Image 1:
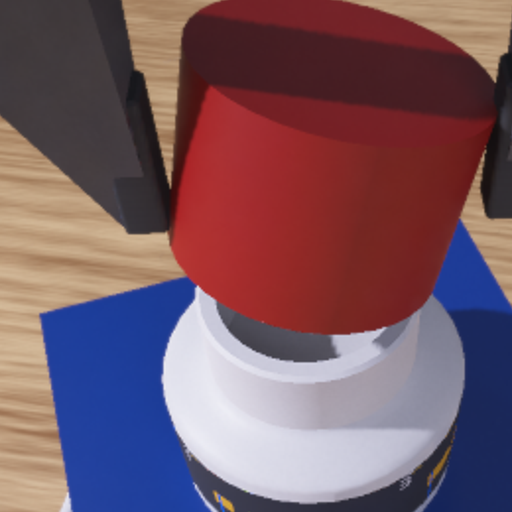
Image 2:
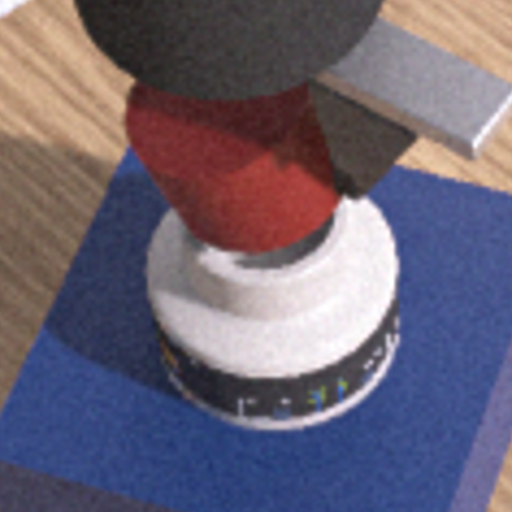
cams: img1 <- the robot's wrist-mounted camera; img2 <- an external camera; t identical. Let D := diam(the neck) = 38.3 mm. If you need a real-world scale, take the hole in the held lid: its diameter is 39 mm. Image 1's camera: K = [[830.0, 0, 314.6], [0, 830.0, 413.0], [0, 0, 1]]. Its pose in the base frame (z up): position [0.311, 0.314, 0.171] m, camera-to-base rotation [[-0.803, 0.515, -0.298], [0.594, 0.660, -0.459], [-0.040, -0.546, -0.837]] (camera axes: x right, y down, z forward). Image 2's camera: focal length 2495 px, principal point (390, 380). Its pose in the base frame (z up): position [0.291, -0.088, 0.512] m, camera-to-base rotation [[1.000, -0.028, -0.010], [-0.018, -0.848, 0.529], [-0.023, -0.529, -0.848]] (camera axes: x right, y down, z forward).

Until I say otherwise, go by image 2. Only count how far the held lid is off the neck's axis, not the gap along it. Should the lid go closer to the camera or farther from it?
Closer
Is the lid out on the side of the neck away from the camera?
Yes
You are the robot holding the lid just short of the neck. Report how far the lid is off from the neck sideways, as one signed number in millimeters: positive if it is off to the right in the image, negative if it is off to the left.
+1 mm
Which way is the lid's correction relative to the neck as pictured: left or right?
Left
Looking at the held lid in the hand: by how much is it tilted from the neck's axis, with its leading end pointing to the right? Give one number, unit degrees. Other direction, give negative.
+16.5
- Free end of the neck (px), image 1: (307, 287)
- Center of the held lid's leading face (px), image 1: (305, 244)
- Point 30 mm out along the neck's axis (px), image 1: (297, 141)
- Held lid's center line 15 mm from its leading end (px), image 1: (323, 157)
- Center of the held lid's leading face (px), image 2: (266, 172)
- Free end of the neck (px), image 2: (265, 211)
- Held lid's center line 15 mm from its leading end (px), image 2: (241, 133)
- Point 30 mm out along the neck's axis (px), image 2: (255, 127)
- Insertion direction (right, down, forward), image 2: [0.02, 0.53, 0.85]
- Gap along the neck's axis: 12 mm
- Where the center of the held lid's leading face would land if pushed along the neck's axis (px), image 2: (269, 205)
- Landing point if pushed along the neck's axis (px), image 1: (308, 296)
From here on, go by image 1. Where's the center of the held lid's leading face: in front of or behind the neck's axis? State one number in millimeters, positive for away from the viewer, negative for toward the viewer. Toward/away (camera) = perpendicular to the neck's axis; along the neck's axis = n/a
-2
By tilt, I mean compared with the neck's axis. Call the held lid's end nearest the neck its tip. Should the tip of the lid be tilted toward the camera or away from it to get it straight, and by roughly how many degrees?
Away from the camera, 9.7°
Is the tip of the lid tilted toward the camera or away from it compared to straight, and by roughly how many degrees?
Toward the camera, 9.7°
